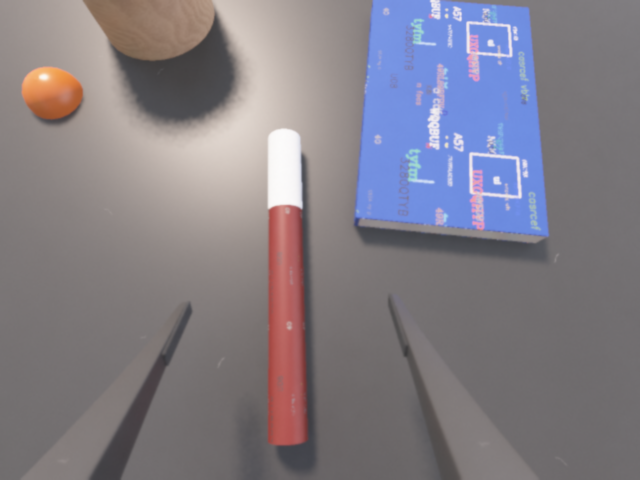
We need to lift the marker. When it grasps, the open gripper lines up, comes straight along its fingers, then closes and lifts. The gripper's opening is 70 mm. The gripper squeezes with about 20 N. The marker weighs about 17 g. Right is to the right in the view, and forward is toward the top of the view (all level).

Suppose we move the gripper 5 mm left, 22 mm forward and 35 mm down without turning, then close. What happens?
It's held firmly, and lifts cleanly.

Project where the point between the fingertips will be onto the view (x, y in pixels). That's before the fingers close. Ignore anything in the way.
(285, 264)
